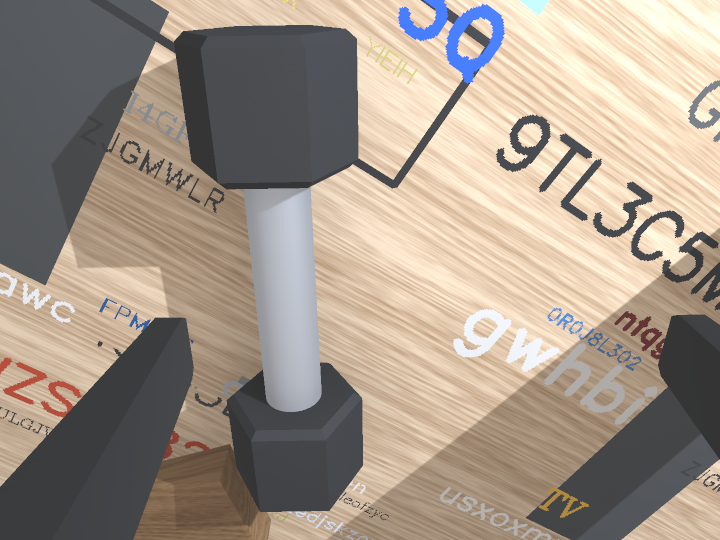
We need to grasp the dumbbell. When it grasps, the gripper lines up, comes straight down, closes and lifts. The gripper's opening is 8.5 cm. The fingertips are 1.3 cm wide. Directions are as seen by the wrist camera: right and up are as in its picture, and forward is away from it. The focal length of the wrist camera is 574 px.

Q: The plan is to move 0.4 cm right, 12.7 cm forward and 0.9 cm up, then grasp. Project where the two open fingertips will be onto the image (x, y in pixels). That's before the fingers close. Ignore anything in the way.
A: (294, 280) and (506, 279)

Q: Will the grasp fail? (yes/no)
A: yes

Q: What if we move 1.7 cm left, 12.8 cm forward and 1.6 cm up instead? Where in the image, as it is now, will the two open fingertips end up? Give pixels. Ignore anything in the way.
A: (241, 261) and (453, 260)

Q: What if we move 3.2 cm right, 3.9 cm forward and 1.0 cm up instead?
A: (365, 281) and (708, 279)

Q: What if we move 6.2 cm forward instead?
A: (254, 315) and (550, 314)
